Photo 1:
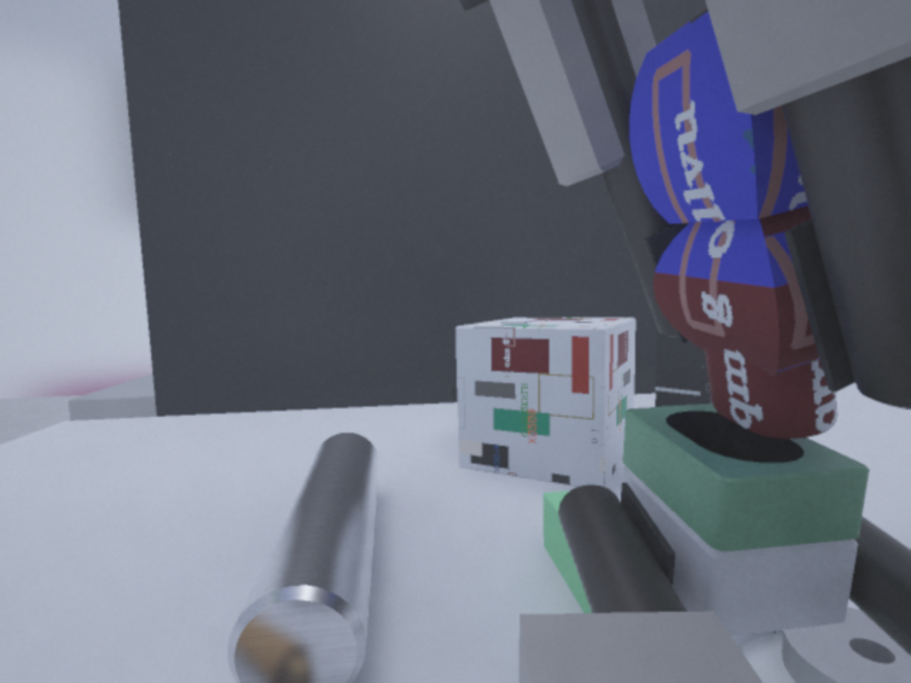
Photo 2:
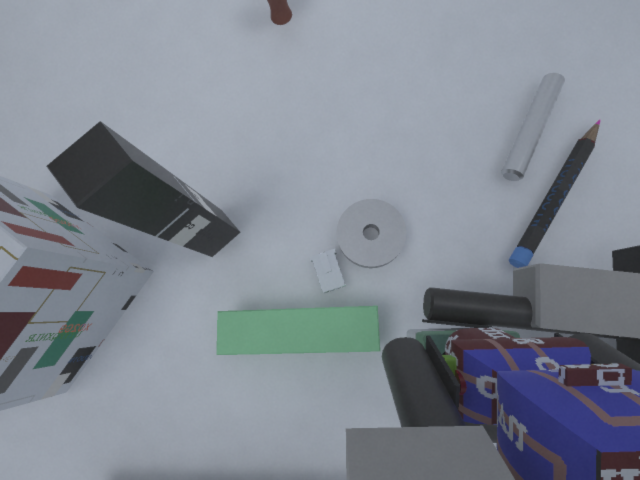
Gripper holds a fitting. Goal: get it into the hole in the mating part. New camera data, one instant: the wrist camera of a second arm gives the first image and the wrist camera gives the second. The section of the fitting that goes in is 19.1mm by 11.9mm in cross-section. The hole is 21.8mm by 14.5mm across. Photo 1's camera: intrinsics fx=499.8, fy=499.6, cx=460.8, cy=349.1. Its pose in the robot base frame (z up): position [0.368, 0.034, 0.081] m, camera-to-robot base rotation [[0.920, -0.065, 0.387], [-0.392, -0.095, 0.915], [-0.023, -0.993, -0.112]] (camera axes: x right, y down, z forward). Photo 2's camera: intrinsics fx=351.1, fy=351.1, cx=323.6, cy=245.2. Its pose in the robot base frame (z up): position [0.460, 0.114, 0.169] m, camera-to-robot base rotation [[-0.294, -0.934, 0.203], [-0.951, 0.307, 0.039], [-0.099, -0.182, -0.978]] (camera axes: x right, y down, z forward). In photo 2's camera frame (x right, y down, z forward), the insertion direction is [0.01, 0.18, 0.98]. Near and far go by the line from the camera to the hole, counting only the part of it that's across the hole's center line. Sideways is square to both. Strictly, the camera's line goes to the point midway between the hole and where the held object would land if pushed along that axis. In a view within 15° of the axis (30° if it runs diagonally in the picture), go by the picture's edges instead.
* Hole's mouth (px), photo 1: (728, 433)
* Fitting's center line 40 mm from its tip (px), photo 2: (582, 426)
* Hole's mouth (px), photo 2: (475, 370)
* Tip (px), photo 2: (477, 347)
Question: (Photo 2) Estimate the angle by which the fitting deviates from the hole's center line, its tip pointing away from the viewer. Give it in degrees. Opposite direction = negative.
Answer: -5
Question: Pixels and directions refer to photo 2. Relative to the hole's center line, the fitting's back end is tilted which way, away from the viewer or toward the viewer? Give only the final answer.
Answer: Away
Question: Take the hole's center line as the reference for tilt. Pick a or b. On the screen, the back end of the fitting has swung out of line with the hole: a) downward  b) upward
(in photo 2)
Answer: a
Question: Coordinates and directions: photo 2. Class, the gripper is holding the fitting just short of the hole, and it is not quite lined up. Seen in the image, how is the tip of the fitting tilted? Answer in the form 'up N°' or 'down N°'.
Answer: up 12°
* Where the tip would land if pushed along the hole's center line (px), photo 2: (473, 346)
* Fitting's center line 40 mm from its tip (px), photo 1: (742, 143)
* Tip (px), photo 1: (769, 412)
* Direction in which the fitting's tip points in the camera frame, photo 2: [-0.02, -0.05, 1.00]
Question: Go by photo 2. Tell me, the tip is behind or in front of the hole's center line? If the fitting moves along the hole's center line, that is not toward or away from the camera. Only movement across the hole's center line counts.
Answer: In front
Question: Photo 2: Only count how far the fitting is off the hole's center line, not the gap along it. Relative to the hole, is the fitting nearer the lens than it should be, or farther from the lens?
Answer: Nearer
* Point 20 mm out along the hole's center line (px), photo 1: (741, 303)
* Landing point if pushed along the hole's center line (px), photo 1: (767, 430)
